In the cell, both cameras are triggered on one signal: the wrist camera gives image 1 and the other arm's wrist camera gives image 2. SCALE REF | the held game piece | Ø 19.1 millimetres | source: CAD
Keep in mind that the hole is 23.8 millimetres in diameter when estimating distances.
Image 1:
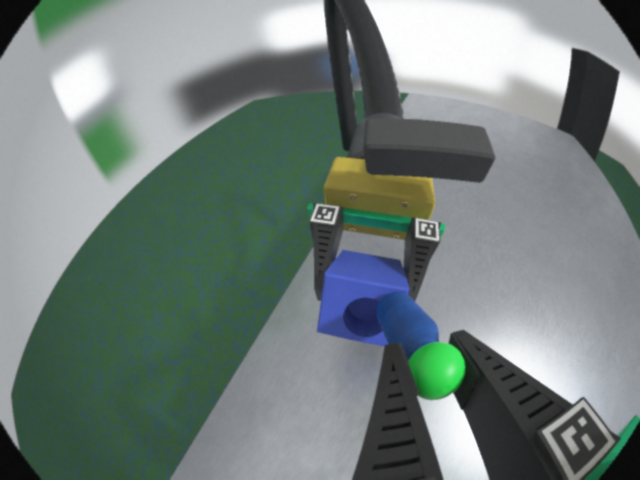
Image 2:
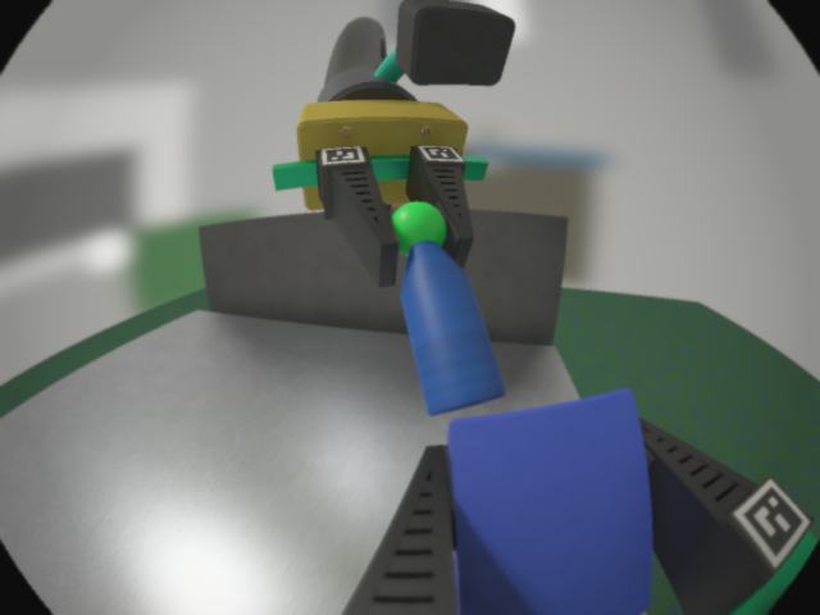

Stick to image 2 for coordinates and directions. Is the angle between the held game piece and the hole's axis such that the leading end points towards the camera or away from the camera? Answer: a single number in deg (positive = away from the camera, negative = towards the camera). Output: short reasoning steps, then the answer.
Leading end at [467, 406]
50 mm back along its center line: [419, 235]
If it were straight, that would be at [445, 246]
The difference has a component of 19.1 px towards the camera
At about 2.26 px/mm, that's 19.1 / 2.26 = 8.5 mm
Its tail end leans asin(8.5 / 50) = 10° that way, so its leading end points away from the camera
Answer: 10
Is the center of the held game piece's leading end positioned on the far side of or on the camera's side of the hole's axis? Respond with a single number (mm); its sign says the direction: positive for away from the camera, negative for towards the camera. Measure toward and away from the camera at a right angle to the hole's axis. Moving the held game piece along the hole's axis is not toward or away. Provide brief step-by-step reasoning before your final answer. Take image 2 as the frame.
Image 2: leading end at [467, 406], hole at [514, 421]
Image 1: leading end at [395, 310], hole at [365, 318]
Let g be the gap along the axis, d the offset away from image 2's camera, and s the offset to the right in image 2
s ≈ -11.3 mm
In image 2 it looks 5.4 mm out along the axis: 0.99 g - 0.11 d - 0.01 s = 5.4
In image 1 it looks -5.7 mm out along the axis: 0.49 g + 0.85 d - 0.21 s = -5.7
Solving: g = 4.0 mm, d = -11.8 mm
Answer: -11.8
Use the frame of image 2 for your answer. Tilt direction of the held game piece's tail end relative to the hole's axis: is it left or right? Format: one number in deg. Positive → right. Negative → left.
-8
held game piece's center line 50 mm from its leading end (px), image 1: [432, 367]
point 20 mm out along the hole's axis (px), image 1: [362, 339]
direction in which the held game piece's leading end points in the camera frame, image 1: [0.08, -0.05, 1.00]
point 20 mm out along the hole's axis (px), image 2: [503, 353]
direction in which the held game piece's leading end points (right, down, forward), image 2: [0.22, 0.89, -0.39]
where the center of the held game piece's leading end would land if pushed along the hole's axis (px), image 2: [469, 423]
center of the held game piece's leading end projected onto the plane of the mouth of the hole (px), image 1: [394, 306]
